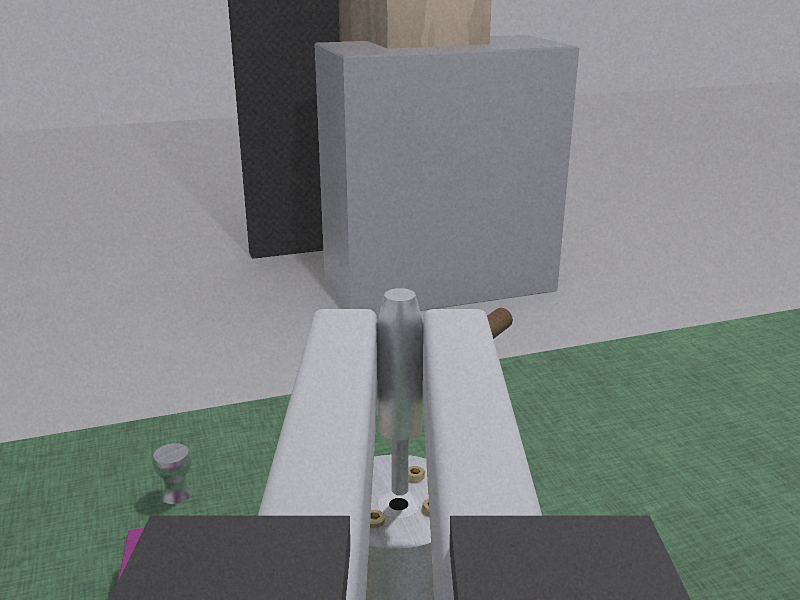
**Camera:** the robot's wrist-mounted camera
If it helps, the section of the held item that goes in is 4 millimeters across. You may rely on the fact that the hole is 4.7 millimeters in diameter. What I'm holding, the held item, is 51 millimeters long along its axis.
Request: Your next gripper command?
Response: It's lined up and straight, so push it straight in.
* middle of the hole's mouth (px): x=398, y=504
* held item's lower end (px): x=400, y=491
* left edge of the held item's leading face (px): x=394, y=491
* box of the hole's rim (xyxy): [388, 497, 408, 510]
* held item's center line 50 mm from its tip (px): x=400, y=298
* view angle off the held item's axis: 52 degrees
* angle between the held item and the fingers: 86 degrees
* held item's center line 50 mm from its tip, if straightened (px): x=400, y=298
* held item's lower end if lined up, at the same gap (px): x=398, y=492
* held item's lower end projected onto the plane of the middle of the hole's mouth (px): x=400, y=504
